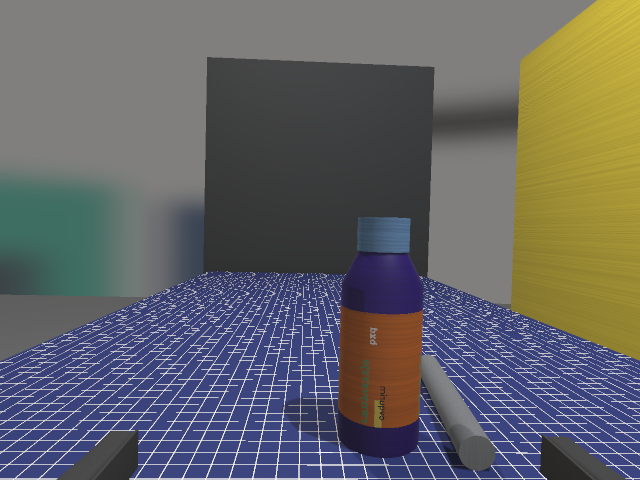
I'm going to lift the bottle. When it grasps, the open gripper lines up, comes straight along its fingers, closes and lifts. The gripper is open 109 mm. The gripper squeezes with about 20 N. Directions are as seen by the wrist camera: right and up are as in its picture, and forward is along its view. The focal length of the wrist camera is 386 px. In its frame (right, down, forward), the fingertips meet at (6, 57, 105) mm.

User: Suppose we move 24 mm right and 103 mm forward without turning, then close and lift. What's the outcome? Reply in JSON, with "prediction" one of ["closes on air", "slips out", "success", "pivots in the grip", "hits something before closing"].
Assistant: {"prediction": "success"}
